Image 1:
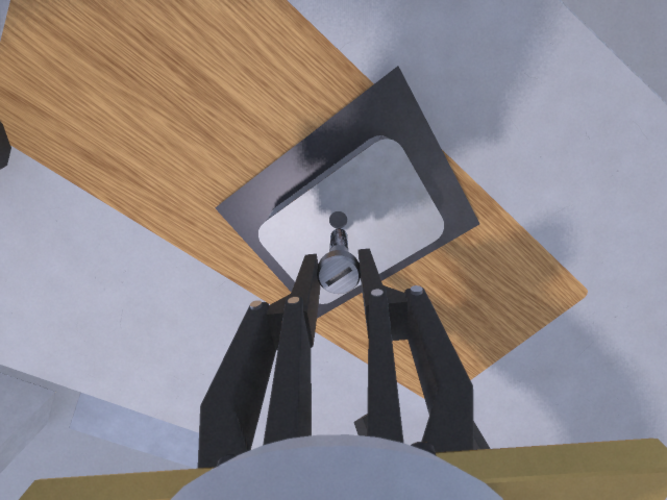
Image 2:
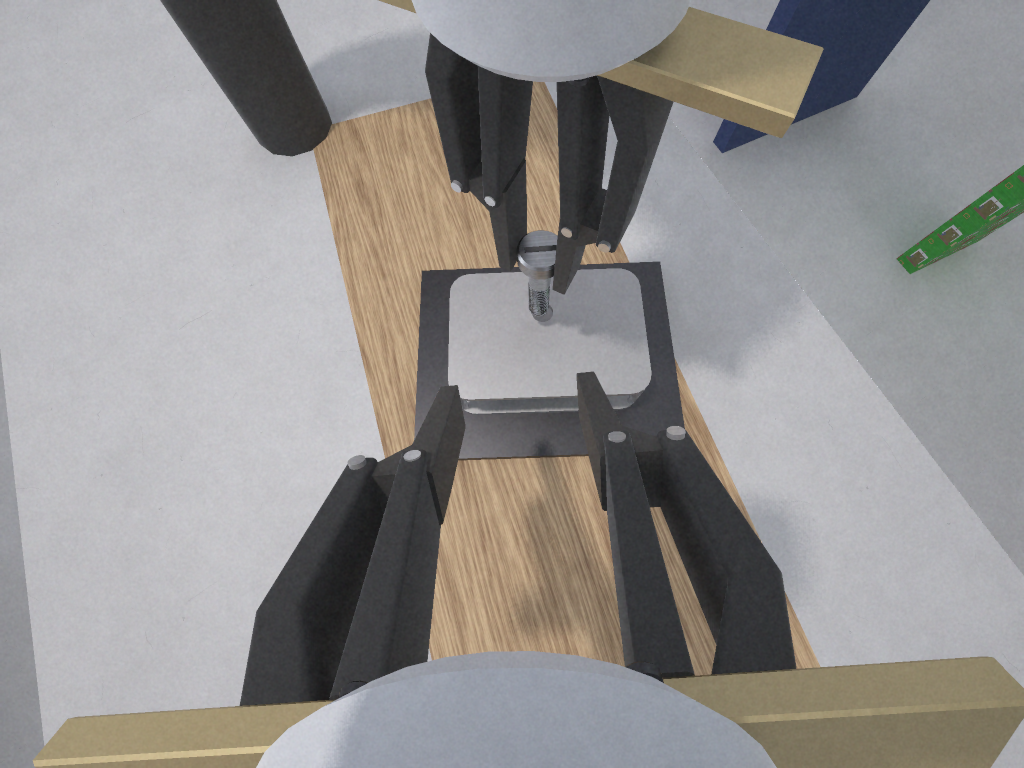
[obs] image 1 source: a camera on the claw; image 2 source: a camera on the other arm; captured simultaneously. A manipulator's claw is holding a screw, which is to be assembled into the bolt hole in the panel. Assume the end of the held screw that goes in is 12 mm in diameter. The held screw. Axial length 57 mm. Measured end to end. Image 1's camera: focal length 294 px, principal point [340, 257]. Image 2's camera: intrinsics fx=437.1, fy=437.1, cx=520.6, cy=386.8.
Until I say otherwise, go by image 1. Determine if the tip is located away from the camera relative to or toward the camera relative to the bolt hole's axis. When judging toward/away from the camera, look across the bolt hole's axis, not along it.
away

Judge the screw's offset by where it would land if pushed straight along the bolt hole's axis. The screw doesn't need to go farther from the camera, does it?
No, it doesn't.

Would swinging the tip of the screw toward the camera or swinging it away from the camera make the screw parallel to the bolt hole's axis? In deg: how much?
0°

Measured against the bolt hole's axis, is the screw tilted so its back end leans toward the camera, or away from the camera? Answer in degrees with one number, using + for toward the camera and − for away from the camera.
0

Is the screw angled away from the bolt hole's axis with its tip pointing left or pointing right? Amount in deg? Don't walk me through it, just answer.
0°

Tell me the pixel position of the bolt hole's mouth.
[338, 220]

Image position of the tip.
[339, 236]

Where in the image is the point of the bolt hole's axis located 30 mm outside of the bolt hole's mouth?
[338, 235]

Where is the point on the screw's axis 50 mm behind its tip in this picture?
[338, 270]

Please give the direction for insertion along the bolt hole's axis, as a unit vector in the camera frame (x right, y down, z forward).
[0.00, -0.43, 0.90]

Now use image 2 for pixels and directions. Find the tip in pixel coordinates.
[538, 307]

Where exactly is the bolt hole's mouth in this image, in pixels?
[542, 312]

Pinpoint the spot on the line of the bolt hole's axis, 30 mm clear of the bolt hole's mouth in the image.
[543, 287]

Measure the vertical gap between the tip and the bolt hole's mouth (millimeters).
16.1 mm

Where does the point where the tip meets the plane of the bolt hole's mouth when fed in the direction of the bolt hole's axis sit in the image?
[538, 320]

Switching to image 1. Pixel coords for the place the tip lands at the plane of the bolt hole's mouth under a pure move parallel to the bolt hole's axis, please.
[339, 228]

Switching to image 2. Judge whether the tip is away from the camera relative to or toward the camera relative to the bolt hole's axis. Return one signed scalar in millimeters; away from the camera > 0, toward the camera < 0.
-5.6

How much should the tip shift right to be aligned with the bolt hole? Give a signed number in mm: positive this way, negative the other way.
2.5

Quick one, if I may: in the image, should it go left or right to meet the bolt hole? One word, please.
right
